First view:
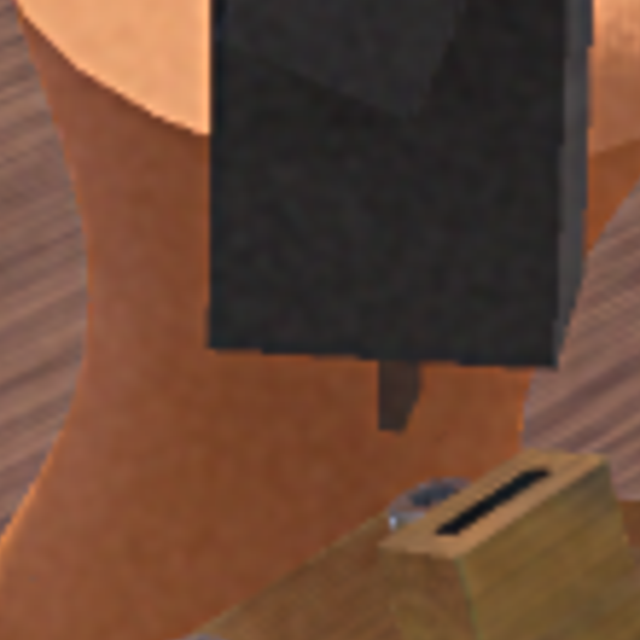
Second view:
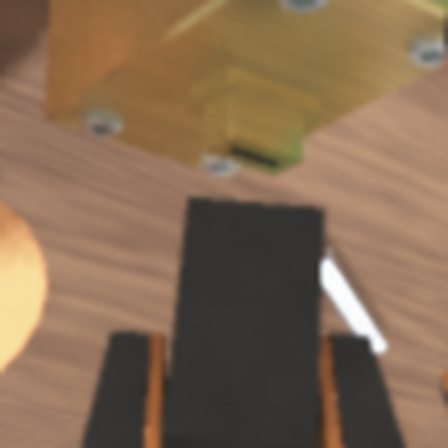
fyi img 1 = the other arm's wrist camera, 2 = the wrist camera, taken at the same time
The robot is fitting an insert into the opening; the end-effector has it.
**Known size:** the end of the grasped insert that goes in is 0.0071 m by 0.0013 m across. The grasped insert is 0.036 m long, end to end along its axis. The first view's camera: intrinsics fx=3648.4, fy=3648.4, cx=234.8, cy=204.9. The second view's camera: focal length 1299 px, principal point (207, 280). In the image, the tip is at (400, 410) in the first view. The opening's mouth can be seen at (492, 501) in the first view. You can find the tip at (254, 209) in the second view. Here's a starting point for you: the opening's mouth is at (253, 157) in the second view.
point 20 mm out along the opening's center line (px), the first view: (390, 119)
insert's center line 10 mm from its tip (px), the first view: (404, 211)
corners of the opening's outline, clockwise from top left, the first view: (429, 533), (529, 467), (555, 470), (455, 536)
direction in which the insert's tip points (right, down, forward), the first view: [-0.01, 0.97, 0.25]
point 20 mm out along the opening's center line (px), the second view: (254, 313)
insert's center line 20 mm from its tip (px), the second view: (244, 348)
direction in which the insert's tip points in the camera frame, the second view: [0.08, -0.82, 0.56]
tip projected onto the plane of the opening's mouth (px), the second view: (254, 168)
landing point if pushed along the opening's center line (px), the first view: (429, 515)

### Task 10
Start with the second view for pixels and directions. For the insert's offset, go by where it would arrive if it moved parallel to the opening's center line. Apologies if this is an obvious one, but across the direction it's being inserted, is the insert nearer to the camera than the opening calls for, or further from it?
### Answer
further

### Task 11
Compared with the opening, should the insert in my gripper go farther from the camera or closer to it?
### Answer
It should go closer to the camera.

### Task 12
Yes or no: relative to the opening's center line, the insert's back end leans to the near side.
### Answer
yes

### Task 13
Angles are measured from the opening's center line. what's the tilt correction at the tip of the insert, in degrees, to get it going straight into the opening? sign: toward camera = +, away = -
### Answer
+15°

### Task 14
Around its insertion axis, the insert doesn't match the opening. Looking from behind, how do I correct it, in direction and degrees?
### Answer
Clockwise by 36°

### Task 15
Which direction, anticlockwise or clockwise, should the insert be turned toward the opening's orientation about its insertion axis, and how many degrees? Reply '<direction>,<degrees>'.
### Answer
clockwise,36

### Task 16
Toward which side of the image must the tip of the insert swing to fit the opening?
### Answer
Left

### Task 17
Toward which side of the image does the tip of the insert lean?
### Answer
Right

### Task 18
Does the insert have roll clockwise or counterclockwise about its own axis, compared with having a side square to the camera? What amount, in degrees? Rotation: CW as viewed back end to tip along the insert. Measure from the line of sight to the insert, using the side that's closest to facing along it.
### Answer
Can't tell exactly from this view: somewhere between 11° clockwise and 23° counterclockwise. I'd look again from closer, or from another side.
